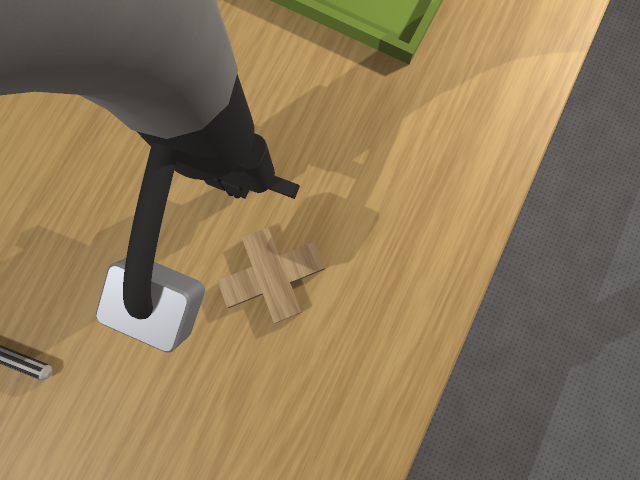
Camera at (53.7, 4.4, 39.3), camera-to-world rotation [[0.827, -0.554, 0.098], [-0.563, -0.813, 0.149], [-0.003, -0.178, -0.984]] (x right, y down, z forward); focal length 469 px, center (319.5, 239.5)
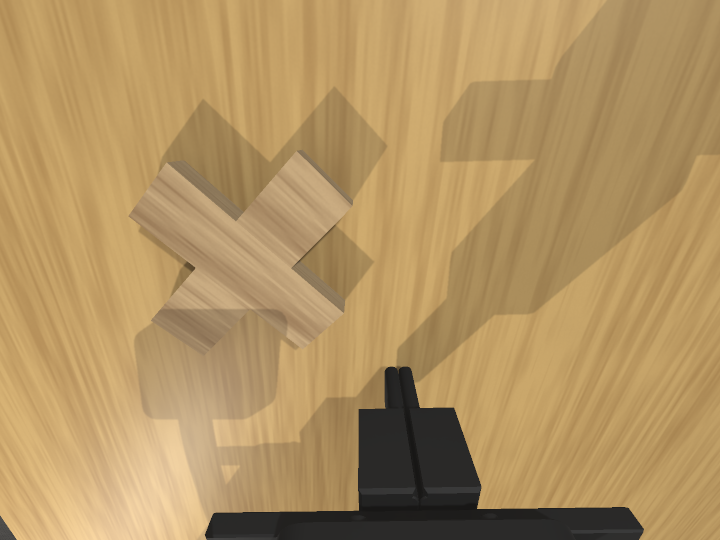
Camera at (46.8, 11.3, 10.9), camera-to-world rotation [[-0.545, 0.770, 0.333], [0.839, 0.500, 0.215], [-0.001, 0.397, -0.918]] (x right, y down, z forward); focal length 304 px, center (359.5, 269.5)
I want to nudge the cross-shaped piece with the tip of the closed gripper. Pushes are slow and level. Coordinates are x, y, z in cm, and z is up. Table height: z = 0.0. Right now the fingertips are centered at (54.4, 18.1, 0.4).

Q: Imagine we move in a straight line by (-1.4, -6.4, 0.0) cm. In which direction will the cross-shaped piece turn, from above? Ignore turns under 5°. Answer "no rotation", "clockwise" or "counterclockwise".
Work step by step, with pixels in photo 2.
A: The push goes from (397, 384) to (282, 291).
In photo 2, it goes mostly left.
The center of mass is at (248, 262).
The push's line passes through the center of mass.
Pushing left, through the center of mass, slides it with almost no turn.
Answer: no rotation
